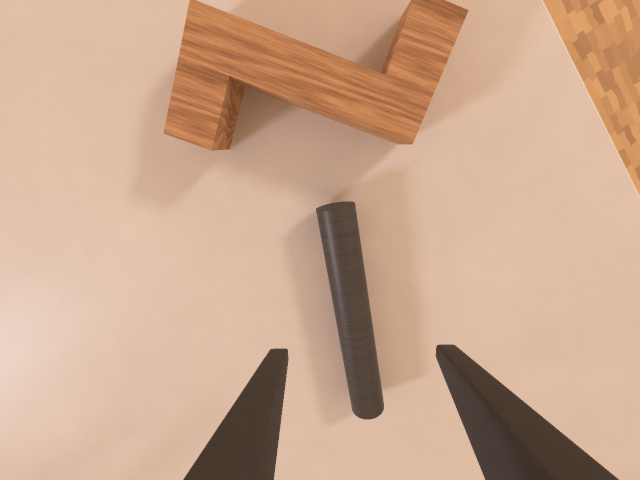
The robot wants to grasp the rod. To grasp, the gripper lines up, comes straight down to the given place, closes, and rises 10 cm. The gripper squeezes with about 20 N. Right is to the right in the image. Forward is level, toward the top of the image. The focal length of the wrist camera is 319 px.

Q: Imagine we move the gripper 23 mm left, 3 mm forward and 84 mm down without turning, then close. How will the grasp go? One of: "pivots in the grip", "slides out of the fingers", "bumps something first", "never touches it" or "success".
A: bumps something first
